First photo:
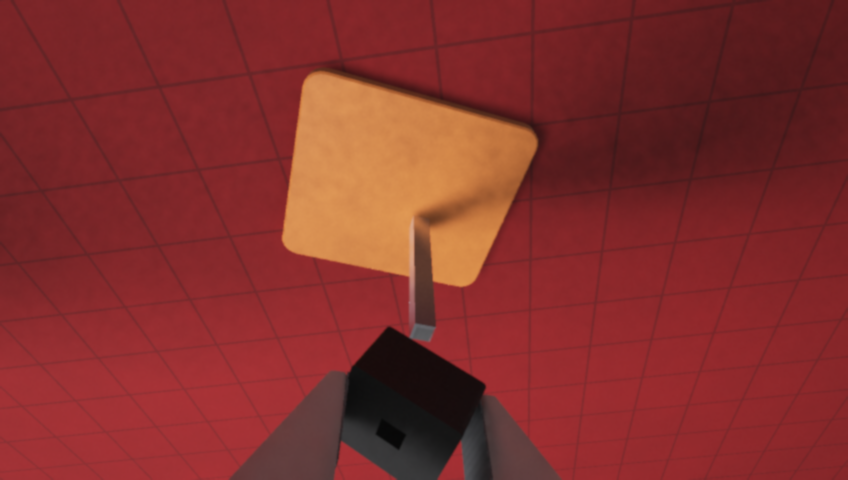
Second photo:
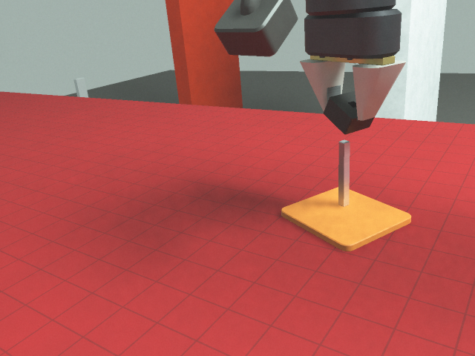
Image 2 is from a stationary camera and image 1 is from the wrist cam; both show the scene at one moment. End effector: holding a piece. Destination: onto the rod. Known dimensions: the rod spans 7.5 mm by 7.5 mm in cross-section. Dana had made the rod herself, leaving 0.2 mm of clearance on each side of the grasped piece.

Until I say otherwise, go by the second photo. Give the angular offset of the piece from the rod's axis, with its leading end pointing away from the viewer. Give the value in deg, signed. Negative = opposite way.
21

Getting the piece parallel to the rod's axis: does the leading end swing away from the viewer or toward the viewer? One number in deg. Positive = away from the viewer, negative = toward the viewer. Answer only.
-21

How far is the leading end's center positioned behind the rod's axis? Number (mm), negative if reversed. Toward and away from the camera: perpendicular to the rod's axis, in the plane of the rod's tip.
0.7

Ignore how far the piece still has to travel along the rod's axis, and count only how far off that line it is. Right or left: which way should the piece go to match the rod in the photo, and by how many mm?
Left, 1.7 mm

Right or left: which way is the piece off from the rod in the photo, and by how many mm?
Right, 1.7 mm

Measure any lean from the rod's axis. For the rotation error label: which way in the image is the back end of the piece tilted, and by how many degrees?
Right, 19°

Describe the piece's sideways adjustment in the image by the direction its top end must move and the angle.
Left, 19°

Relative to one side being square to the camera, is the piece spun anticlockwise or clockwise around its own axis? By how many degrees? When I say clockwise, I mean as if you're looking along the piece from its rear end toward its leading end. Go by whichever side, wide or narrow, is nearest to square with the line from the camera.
clockwise, 35 degrees
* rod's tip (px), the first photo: (422, 334)
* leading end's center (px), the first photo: (420, 388)
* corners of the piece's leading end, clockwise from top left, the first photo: (388, 323), (488, 384), (450, 448), (364, 391)
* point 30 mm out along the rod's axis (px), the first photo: (425, 412)
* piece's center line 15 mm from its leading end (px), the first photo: (397, 424)
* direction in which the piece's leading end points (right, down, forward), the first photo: [0.43, -0.41, 0.80]
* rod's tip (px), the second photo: (344, 141)
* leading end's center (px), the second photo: (346, 120)
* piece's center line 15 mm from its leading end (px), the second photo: (351, 107)
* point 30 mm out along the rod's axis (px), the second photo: (344, 110)
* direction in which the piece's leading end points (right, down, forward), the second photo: [-0.17, 0.68, 0.71]
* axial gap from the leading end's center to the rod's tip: 20.6 mm
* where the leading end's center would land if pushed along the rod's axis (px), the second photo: (346, 140)
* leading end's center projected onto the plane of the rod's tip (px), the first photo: (419, 337)

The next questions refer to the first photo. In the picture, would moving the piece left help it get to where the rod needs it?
No

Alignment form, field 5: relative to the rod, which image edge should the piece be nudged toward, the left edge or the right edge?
Right edge

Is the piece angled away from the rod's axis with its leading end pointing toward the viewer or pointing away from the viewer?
away

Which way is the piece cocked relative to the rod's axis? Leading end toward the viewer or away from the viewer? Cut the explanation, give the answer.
away
